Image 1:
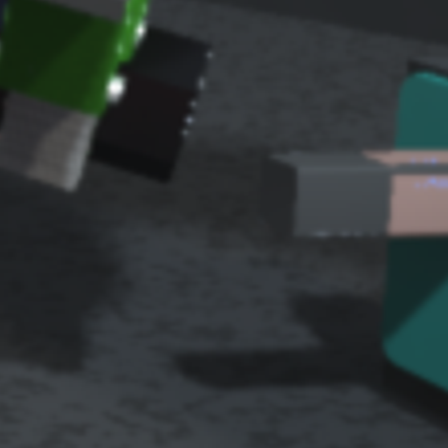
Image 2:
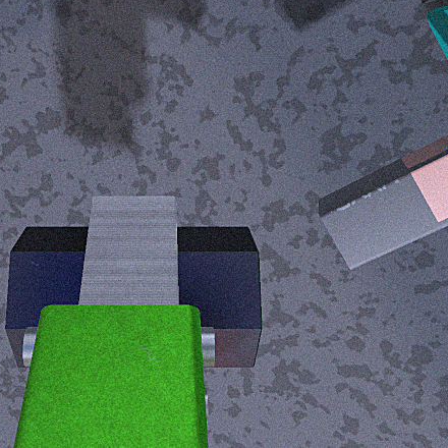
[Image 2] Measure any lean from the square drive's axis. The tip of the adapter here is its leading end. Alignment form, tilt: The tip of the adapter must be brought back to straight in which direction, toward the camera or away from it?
The tip must be brought back 24° toward the camera.
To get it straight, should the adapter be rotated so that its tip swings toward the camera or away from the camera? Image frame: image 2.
Toward the camera
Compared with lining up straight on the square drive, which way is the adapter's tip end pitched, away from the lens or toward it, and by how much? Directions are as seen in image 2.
Away from the lens, 24°
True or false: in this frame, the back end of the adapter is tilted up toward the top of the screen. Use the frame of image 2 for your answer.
True
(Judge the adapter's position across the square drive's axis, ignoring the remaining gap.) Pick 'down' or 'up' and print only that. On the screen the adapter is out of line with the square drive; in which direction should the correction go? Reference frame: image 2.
up
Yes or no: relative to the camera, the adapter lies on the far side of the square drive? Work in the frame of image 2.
No
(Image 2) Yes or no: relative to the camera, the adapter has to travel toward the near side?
No
